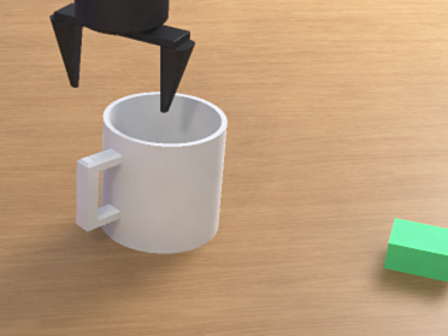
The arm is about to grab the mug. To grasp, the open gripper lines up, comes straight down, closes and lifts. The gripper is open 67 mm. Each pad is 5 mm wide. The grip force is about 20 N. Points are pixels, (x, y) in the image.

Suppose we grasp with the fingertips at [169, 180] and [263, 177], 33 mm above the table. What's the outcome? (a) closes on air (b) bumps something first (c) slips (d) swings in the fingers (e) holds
e
